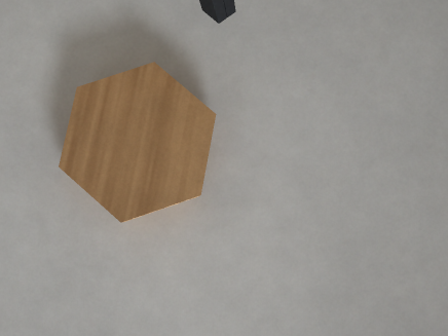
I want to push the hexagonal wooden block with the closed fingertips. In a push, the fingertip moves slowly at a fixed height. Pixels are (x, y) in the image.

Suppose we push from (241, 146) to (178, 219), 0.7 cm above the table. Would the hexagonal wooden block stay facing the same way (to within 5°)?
No.
